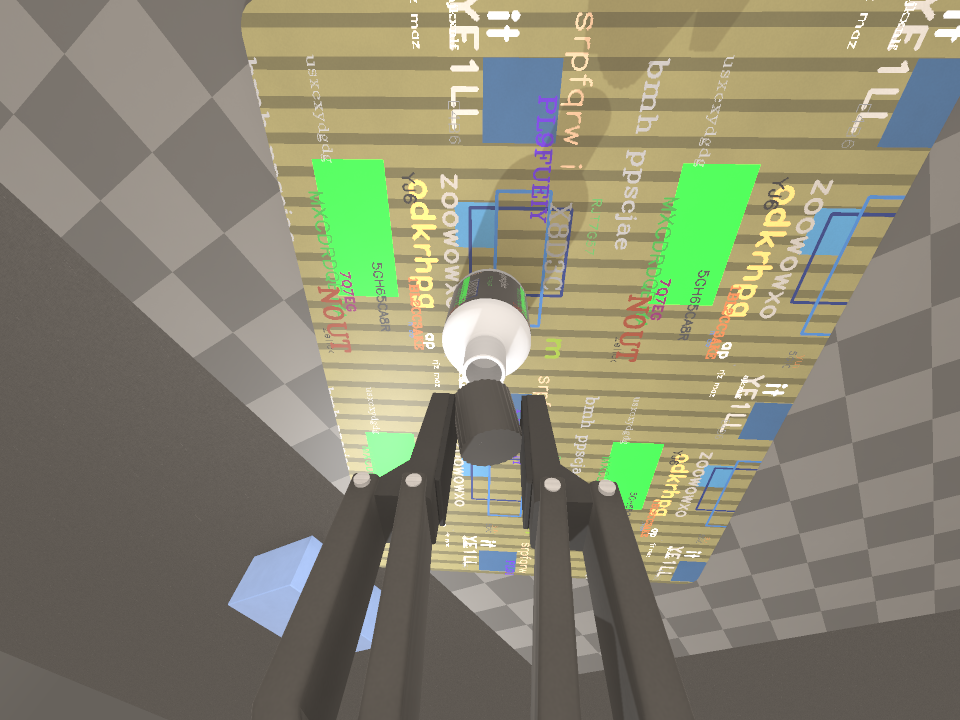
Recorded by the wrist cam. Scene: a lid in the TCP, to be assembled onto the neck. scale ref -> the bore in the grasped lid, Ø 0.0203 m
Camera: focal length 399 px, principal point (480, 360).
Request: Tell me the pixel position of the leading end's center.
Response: (481, 399)
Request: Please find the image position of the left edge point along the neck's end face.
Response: (461, 372)
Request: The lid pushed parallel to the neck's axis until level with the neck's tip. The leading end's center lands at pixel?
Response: (483, 373)
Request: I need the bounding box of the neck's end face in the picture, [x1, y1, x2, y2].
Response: [461, 355, 505, 391]
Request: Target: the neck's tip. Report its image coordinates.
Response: (483, 373)
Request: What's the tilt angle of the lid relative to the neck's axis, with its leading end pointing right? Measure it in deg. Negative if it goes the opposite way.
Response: -13.5
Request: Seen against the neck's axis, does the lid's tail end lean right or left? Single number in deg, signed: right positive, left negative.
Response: 13.5
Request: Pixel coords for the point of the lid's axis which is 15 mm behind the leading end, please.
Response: (488, 429)
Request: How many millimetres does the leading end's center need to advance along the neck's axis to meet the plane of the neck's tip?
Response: 18.1 mm
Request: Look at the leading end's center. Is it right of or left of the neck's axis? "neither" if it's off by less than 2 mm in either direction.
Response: neither
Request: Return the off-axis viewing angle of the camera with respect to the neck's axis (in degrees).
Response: 34.3
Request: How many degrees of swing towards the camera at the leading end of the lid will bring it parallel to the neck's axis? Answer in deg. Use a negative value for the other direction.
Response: -12.3
